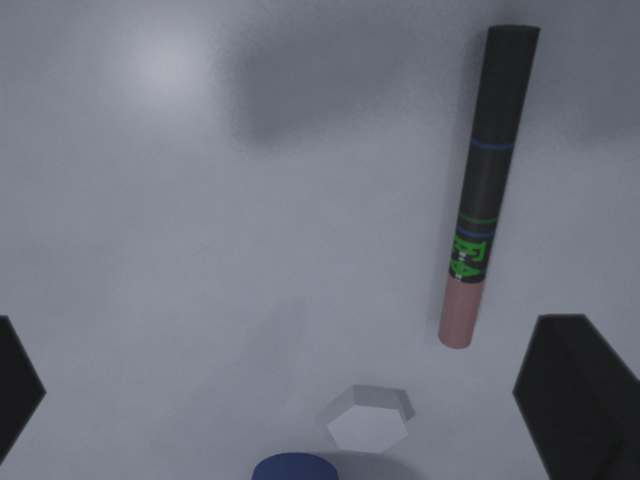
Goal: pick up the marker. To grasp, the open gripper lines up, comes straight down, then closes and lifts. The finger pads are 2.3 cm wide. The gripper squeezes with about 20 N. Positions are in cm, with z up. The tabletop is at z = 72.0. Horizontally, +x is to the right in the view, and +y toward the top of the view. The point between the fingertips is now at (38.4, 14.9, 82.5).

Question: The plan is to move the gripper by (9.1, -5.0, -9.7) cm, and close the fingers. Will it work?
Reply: Yes.

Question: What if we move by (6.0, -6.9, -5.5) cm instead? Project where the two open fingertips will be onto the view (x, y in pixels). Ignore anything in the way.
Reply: (321, 374) and (581, 374)
